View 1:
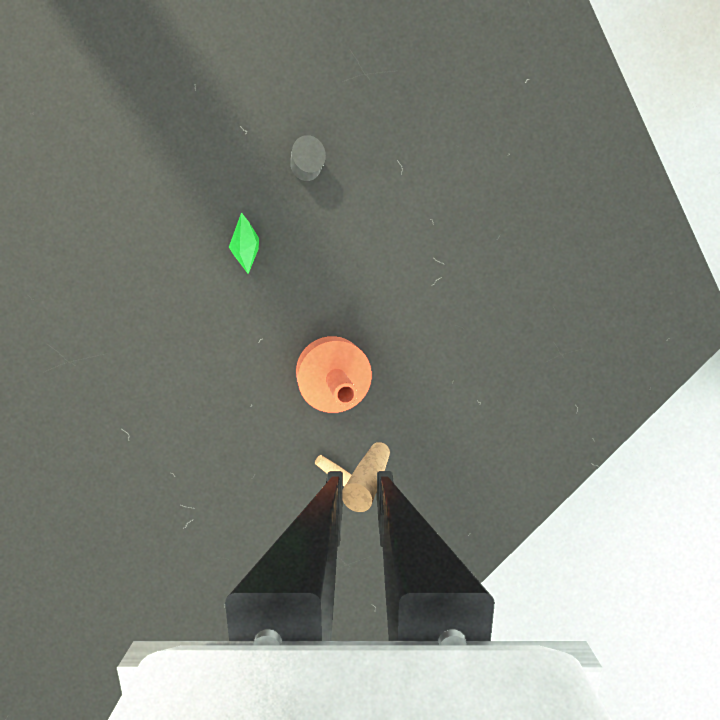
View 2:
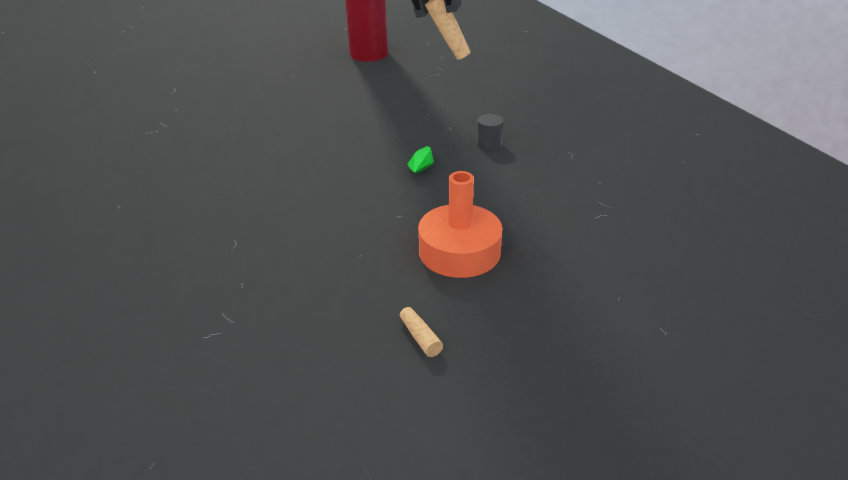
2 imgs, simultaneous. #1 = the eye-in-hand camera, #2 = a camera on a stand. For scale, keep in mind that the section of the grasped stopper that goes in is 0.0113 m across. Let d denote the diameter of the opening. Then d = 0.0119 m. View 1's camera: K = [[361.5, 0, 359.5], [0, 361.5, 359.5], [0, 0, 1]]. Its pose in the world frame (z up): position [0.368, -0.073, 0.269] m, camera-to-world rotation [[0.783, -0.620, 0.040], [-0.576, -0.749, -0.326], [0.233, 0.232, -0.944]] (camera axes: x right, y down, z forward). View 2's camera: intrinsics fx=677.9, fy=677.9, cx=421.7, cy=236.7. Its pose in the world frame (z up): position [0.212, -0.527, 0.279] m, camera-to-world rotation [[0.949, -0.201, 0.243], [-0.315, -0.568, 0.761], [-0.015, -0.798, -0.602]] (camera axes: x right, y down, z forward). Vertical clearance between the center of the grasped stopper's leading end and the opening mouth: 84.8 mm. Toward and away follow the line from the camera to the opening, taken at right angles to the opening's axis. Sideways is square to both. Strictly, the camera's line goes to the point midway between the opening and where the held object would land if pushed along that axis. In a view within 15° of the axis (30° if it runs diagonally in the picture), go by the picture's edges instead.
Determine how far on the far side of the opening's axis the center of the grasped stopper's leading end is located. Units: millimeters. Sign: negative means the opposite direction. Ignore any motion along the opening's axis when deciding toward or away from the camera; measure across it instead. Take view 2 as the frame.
1

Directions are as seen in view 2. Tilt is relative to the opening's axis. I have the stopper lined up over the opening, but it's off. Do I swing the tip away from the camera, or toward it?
Away from the camera.

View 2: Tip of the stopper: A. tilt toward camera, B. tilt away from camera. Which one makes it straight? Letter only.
B

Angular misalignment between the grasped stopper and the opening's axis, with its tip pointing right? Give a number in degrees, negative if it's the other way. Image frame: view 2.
29

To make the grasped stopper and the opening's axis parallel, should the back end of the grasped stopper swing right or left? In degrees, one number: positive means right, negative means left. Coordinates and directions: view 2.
29

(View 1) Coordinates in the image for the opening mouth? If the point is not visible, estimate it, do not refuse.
(345, 394)

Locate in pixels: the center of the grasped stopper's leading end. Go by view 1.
(380, 451)

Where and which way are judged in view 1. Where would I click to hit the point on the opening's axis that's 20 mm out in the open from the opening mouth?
(351, 404)

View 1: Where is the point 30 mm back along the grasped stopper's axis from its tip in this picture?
(361, 487)

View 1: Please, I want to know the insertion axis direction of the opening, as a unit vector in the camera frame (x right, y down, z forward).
[-0.23, -0.23, 0.94]

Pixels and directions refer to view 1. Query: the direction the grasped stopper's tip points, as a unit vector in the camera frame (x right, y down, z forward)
[0.29, -0.24, 0.93]

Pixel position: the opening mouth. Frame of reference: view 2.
(461, 177)

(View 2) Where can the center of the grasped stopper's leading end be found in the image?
(463, 55)

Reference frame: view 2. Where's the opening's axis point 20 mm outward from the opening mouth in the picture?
(462, 151)

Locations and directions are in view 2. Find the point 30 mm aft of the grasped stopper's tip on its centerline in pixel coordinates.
(439, 10)

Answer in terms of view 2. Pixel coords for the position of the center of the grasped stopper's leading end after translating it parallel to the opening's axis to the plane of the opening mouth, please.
(461, 176)

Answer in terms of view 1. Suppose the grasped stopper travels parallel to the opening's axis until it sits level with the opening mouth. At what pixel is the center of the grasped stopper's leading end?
(345, 393)

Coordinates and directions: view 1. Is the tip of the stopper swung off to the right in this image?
Yes.

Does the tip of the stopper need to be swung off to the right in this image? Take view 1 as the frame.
No.
